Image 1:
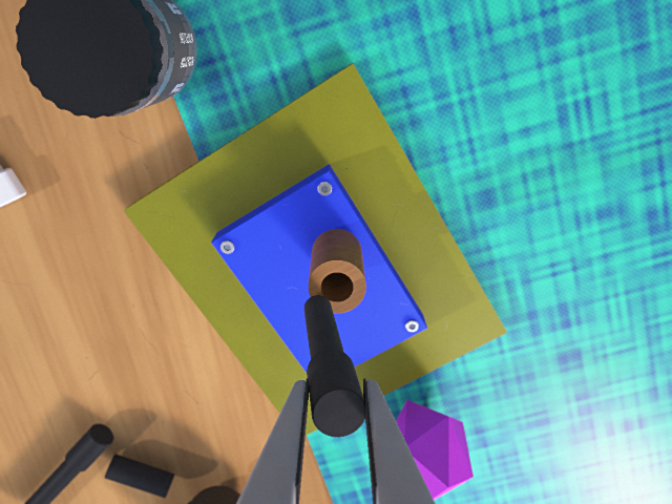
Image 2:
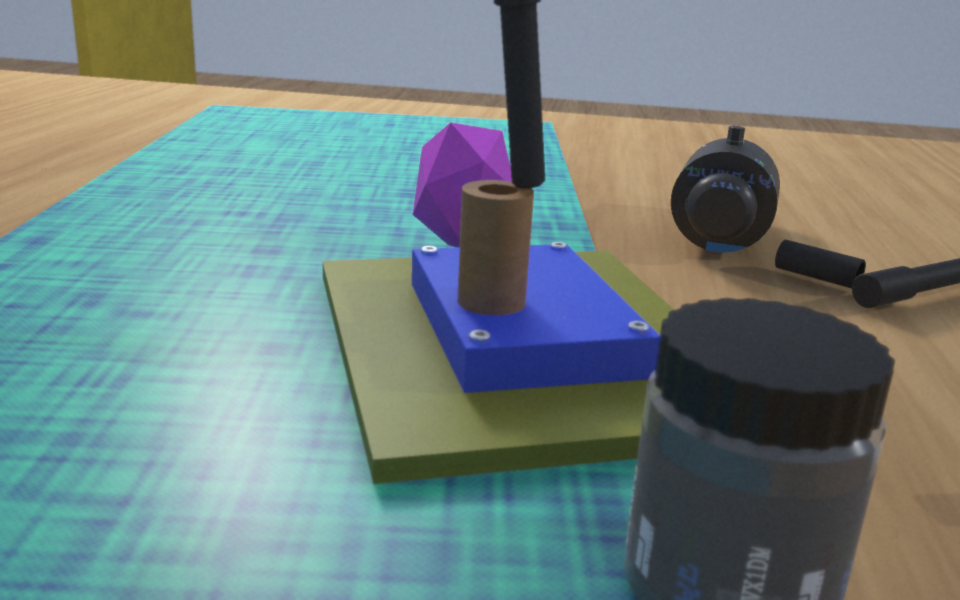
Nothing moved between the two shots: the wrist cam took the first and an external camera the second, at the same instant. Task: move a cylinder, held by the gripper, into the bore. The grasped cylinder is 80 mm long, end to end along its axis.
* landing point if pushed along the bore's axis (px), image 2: (528, 186)
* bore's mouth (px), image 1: (337, 287)
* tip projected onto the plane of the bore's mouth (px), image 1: (317, 306)
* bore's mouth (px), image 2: (498, 189)
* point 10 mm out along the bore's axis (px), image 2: (500, 158)

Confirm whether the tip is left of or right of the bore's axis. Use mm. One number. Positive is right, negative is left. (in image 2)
9.5

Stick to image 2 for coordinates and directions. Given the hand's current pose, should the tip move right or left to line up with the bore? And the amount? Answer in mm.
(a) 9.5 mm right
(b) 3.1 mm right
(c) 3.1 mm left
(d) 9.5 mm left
d
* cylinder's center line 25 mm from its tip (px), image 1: (322, 331)

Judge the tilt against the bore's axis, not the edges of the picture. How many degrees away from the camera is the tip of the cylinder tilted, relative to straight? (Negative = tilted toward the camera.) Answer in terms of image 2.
5°

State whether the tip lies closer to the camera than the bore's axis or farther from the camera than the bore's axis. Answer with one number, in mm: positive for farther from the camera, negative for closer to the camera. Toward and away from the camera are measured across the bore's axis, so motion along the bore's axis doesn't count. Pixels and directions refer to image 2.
6.0

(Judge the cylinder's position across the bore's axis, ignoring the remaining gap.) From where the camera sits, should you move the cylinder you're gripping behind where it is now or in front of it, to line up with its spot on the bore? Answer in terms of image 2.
In front
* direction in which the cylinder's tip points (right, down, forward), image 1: [-0.10, -0.25, 0.96]
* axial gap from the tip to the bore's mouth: 0.8 mm

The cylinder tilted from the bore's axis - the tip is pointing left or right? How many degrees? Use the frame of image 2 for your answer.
7 degrees right

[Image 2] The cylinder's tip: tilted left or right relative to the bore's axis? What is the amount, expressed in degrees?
7 degrees right
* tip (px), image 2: (528, 183)
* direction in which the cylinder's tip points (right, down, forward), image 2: [0.08, 0.89, 0.44]
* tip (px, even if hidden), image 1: (317, 307)

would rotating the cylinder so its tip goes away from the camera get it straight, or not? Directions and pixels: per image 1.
no

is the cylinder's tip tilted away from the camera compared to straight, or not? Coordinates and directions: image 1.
yes
